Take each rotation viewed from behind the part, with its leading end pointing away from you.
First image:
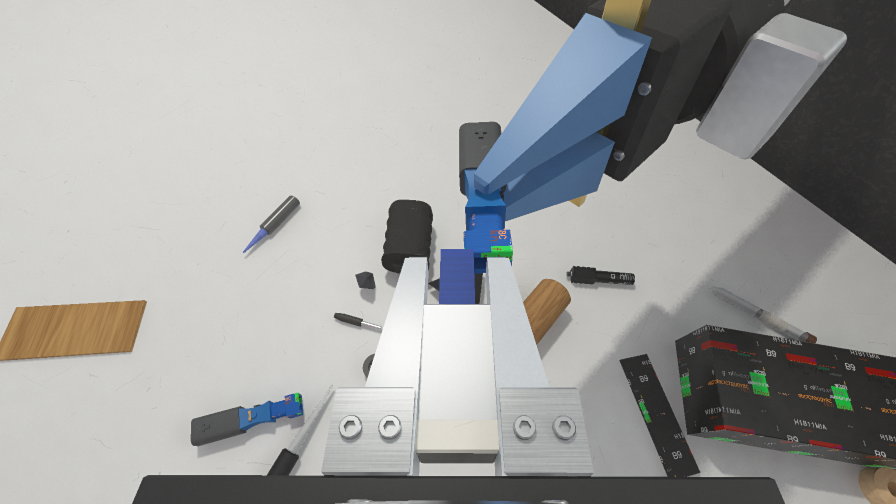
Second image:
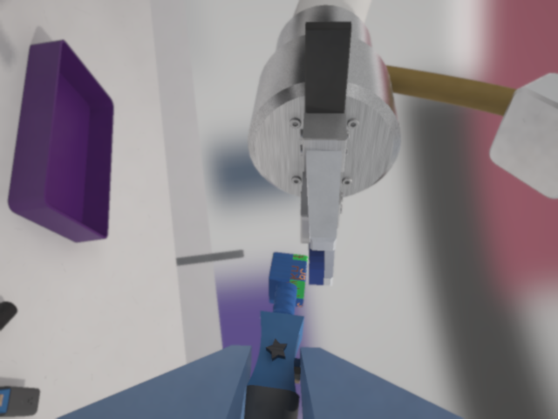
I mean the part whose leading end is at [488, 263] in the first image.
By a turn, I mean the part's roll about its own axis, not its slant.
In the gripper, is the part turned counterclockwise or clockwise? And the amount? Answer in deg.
0 degrees
